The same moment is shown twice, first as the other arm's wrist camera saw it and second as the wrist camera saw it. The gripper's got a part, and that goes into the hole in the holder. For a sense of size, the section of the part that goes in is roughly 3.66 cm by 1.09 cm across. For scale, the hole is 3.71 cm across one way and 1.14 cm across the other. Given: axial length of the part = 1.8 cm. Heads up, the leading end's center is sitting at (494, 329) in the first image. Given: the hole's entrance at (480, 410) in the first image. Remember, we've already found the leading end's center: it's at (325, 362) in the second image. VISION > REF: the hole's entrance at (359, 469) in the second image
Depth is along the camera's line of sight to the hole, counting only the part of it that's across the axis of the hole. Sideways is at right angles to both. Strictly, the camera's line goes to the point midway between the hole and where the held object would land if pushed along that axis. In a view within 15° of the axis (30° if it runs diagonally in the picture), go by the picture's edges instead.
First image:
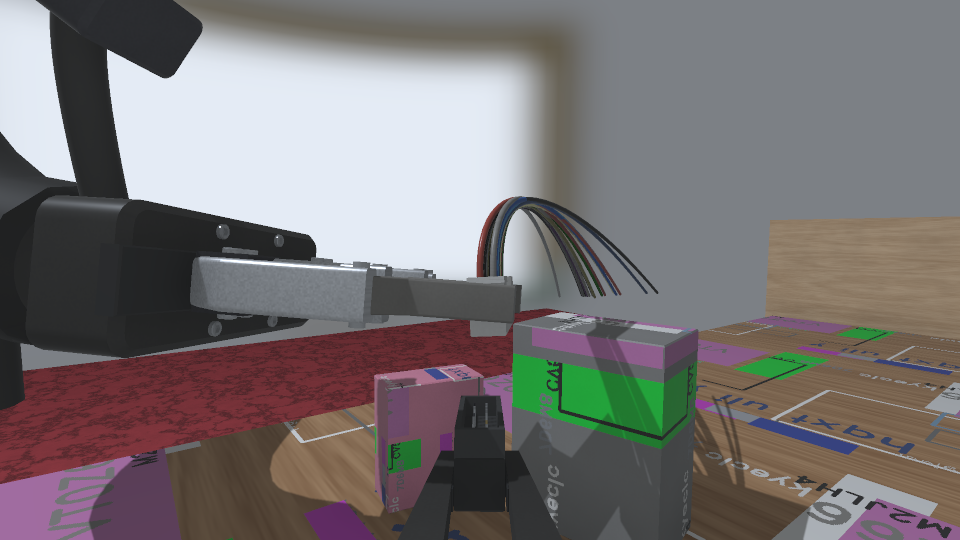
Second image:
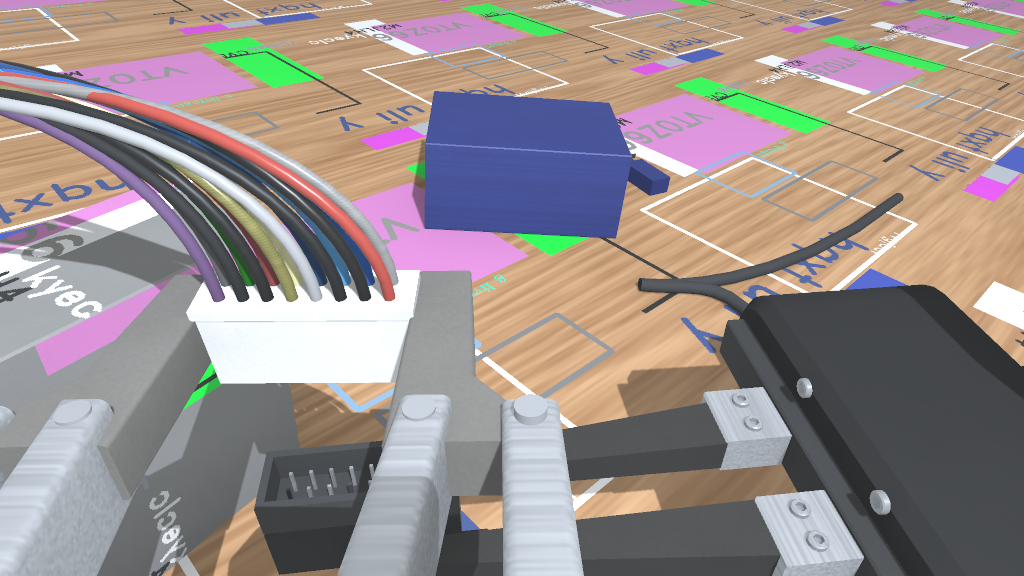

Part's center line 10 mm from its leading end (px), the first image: (492, 300)
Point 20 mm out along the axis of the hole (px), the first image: (480, 350)
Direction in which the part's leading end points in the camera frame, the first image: [0.05, 1.00, -0.02]
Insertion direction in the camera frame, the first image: [0.00, 1.00, -0.02]
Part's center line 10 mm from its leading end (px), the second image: (315, 324)
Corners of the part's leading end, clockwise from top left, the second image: (239, 343), (424, 342), (418, 383), (220, 384)
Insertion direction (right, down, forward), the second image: [0.01, 0.80, 0.60]
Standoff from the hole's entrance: 26.5 mm
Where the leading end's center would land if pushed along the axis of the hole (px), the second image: (347, 453)
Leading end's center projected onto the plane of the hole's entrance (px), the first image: (494, 408)
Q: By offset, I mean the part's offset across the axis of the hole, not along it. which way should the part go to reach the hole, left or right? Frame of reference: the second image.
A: right
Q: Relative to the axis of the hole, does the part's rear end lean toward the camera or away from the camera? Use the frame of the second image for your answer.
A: Toward
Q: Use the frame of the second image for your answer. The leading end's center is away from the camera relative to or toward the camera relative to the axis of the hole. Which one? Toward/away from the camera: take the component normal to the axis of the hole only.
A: Away
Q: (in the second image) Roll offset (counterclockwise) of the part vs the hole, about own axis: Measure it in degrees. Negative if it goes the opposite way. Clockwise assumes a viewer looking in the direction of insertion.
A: -7
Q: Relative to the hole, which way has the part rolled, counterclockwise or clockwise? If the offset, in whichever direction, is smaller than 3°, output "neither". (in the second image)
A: Clockwise
